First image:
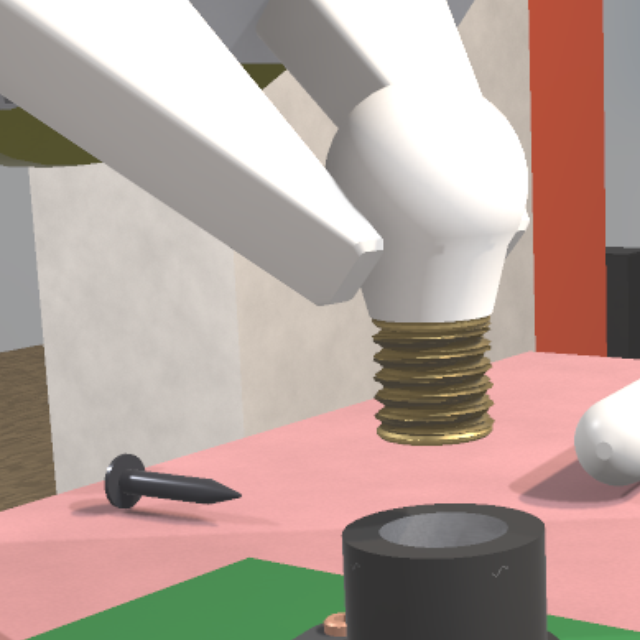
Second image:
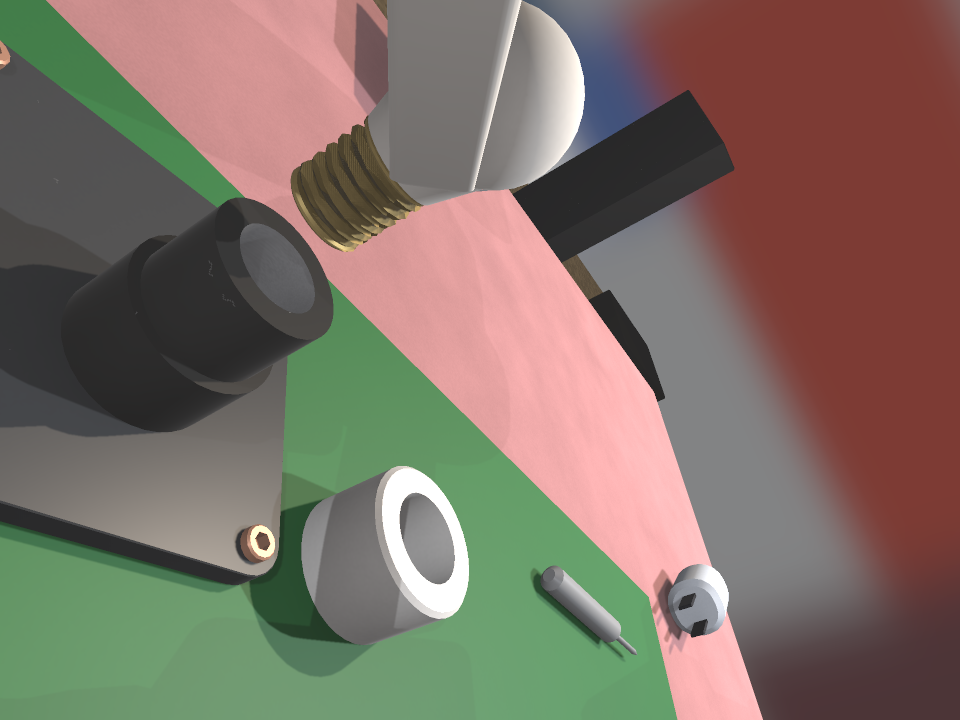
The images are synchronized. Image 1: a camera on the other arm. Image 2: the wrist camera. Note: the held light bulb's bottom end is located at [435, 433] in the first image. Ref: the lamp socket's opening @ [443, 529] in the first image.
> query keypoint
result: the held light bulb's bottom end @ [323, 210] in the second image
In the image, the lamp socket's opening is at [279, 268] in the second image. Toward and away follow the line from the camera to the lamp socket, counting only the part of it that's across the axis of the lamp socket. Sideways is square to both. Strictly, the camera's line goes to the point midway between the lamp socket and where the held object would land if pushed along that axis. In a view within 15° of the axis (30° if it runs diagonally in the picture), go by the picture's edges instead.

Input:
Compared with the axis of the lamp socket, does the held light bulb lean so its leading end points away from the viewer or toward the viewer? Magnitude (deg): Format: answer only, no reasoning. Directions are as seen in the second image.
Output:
0 degrees
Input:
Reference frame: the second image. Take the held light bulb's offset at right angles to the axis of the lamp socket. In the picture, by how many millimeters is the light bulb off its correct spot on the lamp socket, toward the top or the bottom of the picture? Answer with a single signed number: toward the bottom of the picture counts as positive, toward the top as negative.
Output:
-3.4 mm
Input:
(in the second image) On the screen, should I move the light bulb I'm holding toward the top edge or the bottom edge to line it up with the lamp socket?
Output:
bottom
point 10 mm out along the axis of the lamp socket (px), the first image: [441, 444]
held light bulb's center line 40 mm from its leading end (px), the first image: [423, 80]
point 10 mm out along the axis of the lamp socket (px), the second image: [331, 235]
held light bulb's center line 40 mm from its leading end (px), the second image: [572, 46]
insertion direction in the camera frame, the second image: [-0.84, 0.42, 0.35]
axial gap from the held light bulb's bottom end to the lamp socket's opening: 10.5 mm
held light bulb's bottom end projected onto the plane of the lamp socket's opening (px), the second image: [269, 246]
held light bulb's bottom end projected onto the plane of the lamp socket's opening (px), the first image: [438, 521]
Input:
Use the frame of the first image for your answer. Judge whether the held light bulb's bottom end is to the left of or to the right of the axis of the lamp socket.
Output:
left
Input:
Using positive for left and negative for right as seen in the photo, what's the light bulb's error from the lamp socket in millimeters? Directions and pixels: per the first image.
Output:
+0.6 mm
